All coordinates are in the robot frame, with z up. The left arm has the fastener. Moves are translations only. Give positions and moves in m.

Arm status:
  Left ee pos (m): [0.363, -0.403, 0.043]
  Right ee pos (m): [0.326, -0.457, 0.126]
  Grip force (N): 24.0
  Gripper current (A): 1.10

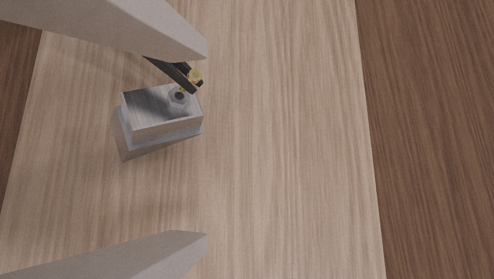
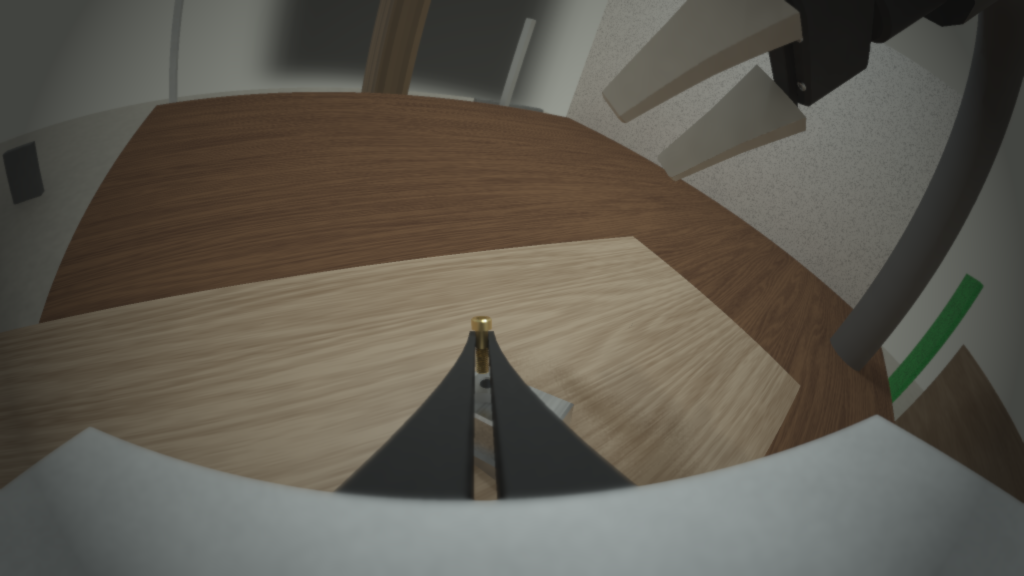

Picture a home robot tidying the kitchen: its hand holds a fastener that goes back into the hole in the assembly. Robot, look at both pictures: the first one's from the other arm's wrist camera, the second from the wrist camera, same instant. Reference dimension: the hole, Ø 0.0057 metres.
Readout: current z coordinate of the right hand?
0.126 m
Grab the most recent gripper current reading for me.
1.10 A
